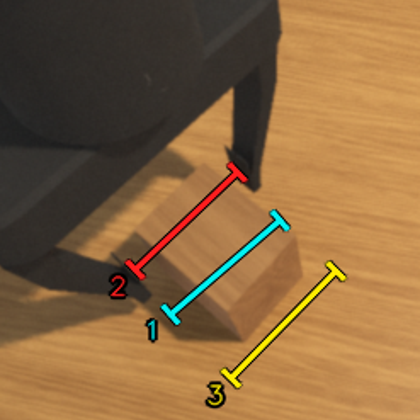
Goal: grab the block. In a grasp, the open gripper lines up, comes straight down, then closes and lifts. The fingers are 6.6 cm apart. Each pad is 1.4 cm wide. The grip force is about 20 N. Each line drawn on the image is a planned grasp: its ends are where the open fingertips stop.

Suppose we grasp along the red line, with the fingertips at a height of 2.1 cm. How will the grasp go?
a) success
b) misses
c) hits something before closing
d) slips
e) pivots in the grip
a
